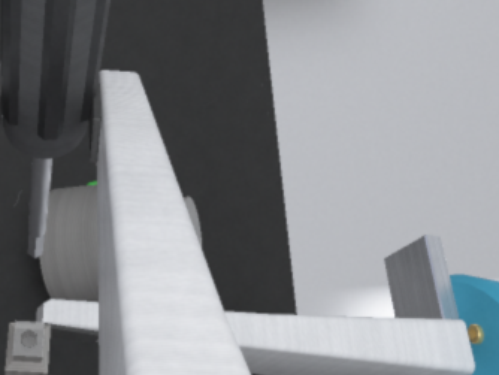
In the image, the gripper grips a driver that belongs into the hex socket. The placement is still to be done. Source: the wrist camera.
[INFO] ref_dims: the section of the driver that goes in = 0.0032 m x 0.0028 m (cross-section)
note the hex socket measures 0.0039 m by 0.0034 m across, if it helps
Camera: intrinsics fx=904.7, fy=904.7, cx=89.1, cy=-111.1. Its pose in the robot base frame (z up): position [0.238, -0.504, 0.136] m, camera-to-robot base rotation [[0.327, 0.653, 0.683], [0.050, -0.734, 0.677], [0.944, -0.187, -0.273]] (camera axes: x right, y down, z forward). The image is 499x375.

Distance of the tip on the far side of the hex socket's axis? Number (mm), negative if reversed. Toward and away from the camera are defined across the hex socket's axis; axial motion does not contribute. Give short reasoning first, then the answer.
Tip at [35, 250], hex socket at [28, 338]
Gap along the axis ≈ 53.6 mm
Pushed straight in, it lands at [28, 338]
Its miss has a component of 0.0 px further from the camera
Scale that way ≈ 4.67 px/mm
Offset = 0.0 / 4.67 = 0.0 mm
Final answer: 0.0
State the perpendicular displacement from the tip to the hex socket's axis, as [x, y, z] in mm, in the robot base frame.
[0.0, 0.0, 0.0]
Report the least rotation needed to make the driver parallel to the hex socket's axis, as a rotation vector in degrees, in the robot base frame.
[0, 0, 0]
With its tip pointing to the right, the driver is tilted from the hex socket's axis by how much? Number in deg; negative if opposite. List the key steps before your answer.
Tip at [35, 250]
50 mm back along its center line: [45, 119]
If it were straight, that would be at [45, 119]
The difference has a component of 0.0 px to the right
At about 6.85 px/mm, that's 0.0 / 6.85 = 0.0 mm
Its back end leans asin(0.0 / 50) = 0° that way
Final answer: 0
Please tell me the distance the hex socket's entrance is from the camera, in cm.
23.3 cm
